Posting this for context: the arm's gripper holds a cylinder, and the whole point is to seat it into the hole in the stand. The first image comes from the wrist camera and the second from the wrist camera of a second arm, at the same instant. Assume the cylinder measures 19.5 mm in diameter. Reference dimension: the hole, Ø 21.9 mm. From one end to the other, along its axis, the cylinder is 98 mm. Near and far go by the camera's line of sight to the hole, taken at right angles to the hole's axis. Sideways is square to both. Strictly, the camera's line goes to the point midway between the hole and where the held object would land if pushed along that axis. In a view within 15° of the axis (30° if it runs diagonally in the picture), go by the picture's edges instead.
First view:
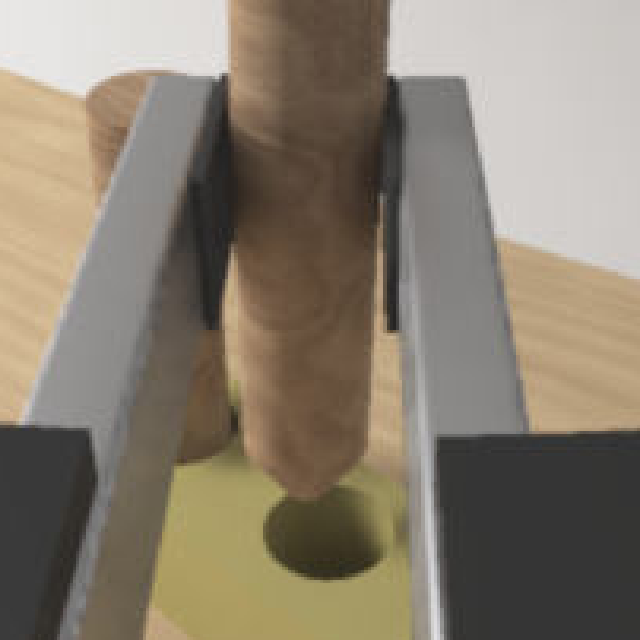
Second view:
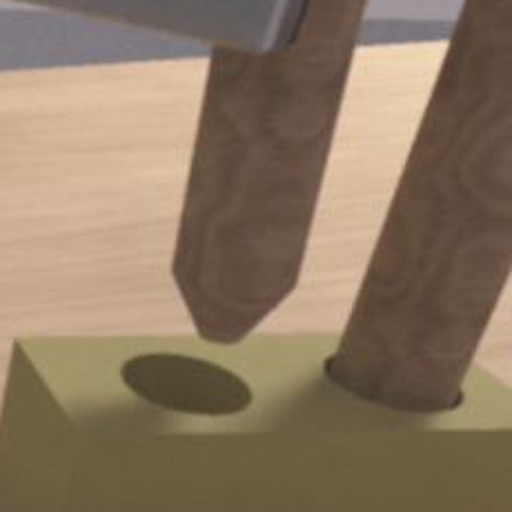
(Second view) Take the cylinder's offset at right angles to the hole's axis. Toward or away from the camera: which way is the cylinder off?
Away from the camera

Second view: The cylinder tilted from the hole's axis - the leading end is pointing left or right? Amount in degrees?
right, 4°

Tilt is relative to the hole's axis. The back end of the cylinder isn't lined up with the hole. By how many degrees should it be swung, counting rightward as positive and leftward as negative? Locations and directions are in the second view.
+4°
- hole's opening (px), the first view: [328, 530]
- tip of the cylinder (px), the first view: [305, 484]
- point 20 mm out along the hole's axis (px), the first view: [327, 449]
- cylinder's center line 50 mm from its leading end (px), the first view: [306, 251]
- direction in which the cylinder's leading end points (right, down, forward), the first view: [-0.03, 0.89, 0.46]
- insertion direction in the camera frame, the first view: [-0.01, 0.91, 0.41]
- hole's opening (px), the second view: [185, 382]
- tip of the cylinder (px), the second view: [219, 335]
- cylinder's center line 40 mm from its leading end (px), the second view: [267, 114]
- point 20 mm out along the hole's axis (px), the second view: [213, 283]
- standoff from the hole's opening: 9.4 mm
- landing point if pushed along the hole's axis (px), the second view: [206, 380]
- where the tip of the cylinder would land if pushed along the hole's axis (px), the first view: [306, 520]
